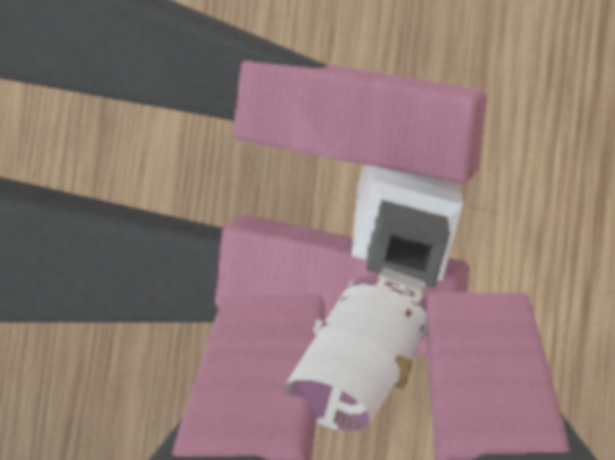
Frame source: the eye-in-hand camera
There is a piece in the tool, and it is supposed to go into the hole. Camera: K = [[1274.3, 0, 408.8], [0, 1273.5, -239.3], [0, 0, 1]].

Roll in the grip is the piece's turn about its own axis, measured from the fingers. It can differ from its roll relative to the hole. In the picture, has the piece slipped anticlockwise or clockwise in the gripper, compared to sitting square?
clockwise
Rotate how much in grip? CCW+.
+17°
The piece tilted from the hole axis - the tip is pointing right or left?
Right
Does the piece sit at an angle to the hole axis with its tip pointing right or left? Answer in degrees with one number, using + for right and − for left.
12
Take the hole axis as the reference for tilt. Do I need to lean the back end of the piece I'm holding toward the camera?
No.
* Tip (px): (401, 287)
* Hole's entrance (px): (408, 253)
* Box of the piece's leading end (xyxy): [377, 266, 425, 308]
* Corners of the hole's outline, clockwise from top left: (391, 234), (432, 245), (425, 272), (383, 261)
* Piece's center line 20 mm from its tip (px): (359, 352)
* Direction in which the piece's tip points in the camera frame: [0.20, 0.09, 0.98]
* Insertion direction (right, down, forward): [-0.01, -0.01, 1.00]
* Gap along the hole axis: 0.0087 m
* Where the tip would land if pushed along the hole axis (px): (401, 256)
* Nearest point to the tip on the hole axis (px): (409, 284)
